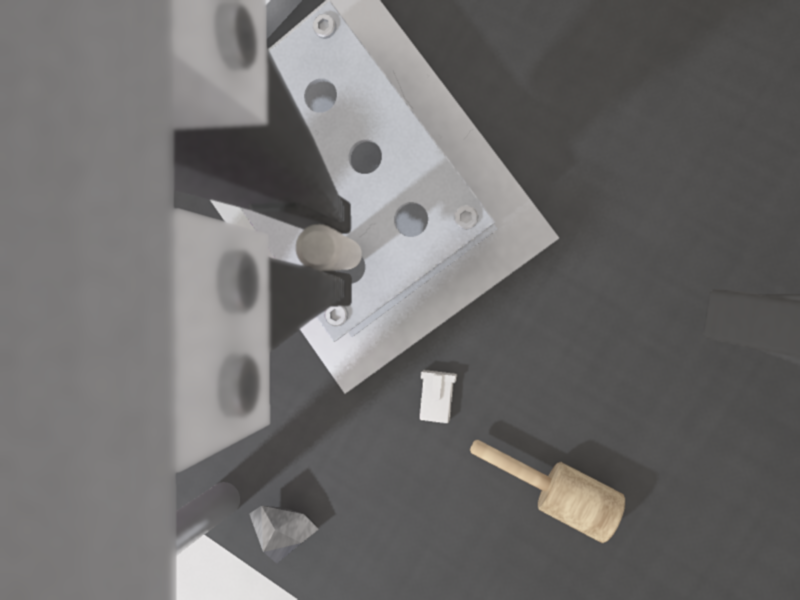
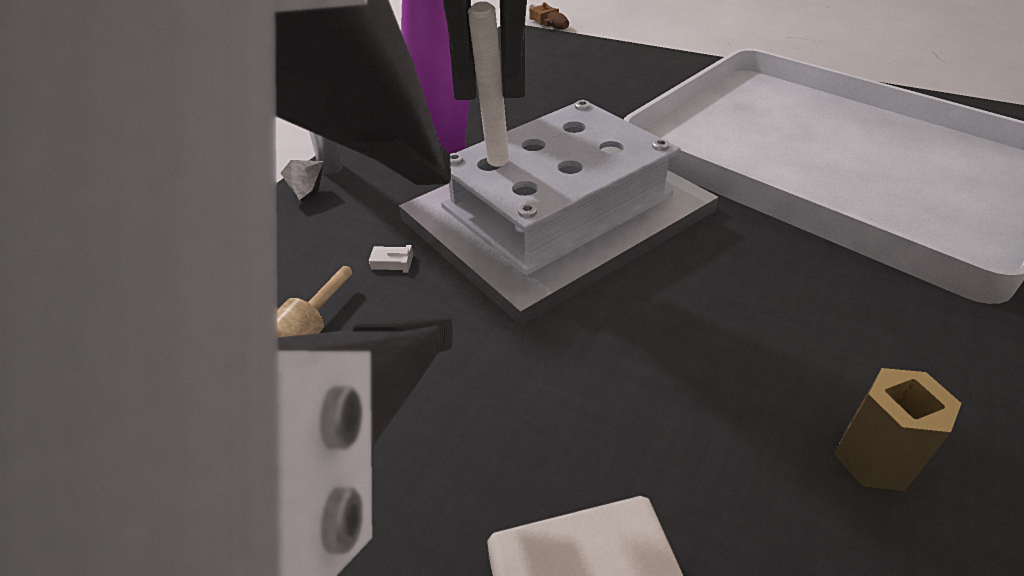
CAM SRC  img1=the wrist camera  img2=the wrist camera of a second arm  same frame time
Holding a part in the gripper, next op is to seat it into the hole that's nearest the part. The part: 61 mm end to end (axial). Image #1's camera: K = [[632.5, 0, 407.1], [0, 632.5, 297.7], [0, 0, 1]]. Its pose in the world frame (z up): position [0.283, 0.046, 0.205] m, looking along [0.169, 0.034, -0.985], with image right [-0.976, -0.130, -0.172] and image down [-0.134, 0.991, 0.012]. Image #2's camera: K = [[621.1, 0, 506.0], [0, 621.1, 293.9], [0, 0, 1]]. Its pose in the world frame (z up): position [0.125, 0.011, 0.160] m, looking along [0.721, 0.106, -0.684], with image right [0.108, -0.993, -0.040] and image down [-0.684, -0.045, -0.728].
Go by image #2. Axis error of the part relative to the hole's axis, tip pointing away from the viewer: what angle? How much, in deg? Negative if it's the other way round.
10

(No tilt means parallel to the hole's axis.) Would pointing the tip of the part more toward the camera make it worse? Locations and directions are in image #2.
No

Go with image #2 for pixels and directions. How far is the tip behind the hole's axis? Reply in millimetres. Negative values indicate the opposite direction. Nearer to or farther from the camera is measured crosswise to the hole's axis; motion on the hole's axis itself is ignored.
0.2

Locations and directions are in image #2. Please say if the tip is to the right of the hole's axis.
Yes

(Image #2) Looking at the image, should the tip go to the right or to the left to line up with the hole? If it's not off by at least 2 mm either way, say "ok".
Left

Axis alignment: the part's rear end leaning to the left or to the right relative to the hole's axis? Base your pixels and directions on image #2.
Left

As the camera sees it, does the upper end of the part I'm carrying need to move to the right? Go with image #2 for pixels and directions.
Yes

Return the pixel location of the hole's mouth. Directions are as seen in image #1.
x=348, y=266

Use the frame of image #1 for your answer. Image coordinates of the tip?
x=346, y=254

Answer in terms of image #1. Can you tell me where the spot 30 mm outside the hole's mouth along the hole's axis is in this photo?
x=314, y=262

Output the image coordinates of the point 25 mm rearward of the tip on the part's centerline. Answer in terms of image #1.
x=337, y=252

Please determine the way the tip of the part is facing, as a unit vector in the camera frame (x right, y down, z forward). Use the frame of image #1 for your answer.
[-0.01, -0.05, 1.00]

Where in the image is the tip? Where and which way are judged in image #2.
x=498, y=161

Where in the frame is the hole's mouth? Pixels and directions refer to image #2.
x=489, y=164

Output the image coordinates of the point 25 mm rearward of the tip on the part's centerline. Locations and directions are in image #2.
x=492, y=106

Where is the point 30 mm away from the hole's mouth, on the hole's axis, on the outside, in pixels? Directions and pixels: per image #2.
x=484, y=89

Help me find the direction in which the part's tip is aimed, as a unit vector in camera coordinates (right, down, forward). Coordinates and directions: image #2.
[0.07, 0.59, 0.80]

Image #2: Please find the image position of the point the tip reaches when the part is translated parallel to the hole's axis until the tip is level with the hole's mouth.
x=498, y=163

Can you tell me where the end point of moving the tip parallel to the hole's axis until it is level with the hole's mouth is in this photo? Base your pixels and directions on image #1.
x=347, y=254
